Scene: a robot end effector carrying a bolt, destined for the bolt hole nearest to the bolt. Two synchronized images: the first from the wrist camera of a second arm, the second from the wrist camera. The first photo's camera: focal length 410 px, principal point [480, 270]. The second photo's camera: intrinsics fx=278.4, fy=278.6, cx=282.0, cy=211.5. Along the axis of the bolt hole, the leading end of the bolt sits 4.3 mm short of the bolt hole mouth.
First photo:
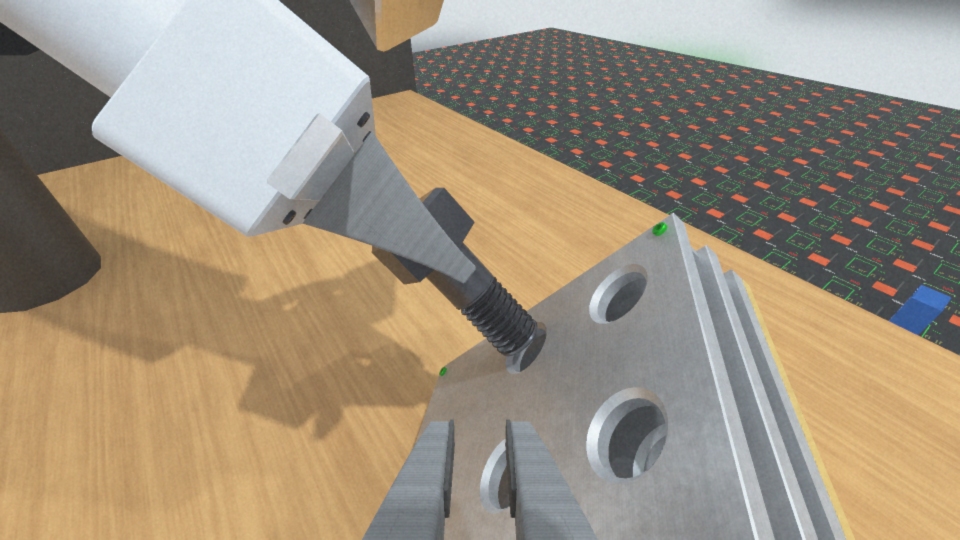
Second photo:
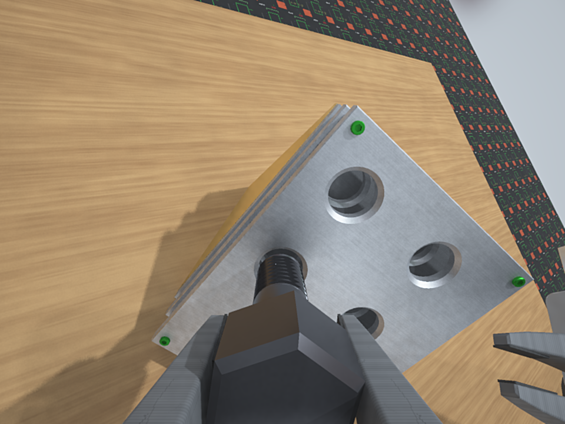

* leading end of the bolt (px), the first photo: [519, 338]
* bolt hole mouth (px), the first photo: [525, 347]
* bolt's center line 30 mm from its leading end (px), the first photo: [471, 288]
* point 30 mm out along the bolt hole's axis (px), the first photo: [469, 306]
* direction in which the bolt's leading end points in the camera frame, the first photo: [0.65, 0.70, 0.29]
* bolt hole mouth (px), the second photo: [280, 270]
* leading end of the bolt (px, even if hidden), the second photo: [280, 273]
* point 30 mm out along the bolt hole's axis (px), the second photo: [280, 318]
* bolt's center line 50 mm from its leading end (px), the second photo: [282, 354]
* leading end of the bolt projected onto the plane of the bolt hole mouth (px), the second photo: [280, 268]
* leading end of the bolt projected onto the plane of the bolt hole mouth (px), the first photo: [527, 344]
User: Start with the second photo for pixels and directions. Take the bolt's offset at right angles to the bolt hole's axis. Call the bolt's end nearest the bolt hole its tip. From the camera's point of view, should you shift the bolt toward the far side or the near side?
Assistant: The far side
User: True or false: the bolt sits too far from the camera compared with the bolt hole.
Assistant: False
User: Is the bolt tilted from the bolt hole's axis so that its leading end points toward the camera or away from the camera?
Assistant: away
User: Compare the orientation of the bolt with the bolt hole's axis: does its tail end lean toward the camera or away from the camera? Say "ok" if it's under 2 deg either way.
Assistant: toward
